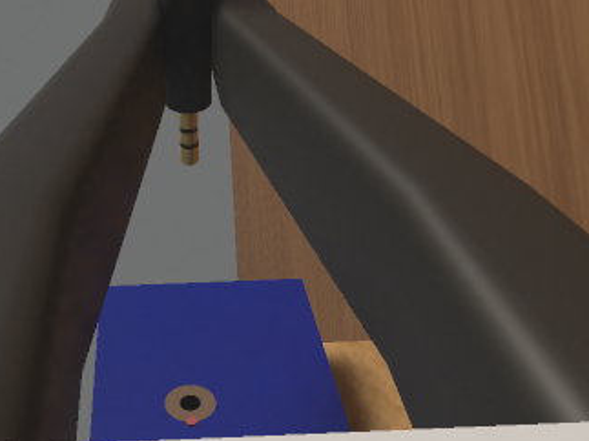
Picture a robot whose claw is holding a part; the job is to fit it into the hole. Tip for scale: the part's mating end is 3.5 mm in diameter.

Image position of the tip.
(189, 161)
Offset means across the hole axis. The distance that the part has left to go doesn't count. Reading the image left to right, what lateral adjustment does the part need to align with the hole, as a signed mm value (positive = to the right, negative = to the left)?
-0.6 mm
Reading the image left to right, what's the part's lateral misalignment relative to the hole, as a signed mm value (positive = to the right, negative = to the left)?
+0.6 mm
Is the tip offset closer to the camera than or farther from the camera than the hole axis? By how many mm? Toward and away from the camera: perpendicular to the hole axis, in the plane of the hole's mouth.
21.2 mm farther
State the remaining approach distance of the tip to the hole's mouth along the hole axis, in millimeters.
38.0 mm
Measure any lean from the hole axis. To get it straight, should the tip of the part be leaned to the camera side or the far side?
Lean it 11° to the camera side.
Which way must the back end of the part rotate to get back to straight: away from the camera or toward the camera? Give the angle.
Away from the camera, 11°
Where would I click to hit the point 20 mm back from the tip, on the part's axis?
(187, 72)
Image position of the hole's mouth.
(190, 403)
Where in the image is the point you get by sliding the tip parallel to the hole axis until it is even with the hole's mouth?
(192, 329)
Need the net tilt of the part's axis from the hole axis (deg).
11
